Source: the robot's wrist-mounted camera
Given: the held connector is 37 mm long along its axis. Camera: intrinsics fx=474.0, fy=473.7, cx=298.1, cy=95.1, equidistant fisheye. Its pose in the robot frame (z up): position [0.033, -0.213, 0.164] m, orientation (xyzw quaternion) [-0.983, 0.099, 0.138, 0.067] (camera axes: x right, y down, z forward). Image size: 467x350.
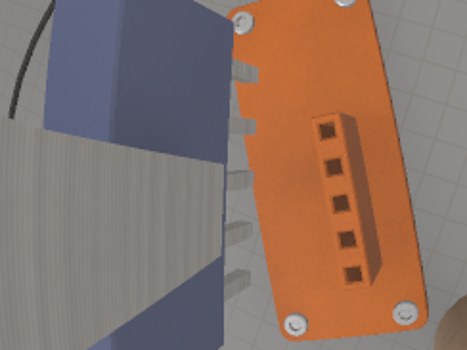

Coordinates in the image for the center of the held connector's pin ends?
(246, 178)

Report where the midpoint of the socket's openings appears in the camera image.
(340, 203)

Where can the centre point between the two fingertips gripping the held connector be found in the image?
(147, 198)

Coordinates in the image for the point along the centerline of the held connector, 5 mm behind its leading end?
(232, 180)

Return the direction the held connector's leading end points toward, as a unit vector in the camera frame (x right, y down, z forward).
[0.31, 0.10, 0.94]

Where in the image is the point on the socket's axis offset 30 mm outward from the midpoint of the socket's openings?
(301, 225)

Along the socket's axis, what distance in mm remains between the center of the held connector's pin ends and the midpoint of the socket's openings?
Can't tell exactly when looking along the axis: roughly 28 to 39 mm. A side view would help.

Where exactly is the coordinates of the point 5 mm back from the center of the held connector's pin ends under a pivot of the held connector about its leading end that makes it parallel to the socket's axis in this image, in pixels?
(233, 180)

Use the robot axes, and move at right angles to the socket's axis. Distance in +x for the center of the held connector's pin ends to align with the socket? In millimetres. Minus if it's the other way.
7.0

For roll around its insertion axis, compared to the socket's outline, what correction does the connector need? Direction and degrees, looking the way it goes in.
Counterclockwise 13°

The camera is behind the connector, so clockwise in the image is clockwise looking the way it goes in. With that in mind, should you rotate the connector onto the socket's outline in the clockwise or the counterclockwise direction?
Rotate it in the counterclockwise direction.

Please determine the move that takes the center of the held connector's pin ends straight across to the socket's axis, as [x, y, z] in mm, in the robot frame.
[7.0, -8.6, 0.0]

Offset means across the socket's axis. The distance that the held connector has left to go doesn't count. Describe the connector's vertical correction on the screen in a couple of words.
Move it down

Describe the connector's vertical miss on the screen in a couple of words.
Too far up

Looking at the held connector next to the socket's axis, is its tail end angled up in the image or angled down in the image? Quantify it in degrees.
0°

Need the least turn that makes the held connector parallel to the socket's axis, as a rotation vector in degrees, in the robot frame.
[0, 2, 0]

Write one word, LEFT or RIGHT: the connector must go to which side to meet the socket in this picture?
RIGHT

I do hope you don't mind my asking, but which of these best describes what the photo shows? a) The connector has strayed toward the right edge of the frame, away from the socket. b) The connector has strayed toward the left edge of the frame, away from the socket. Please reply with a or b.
b
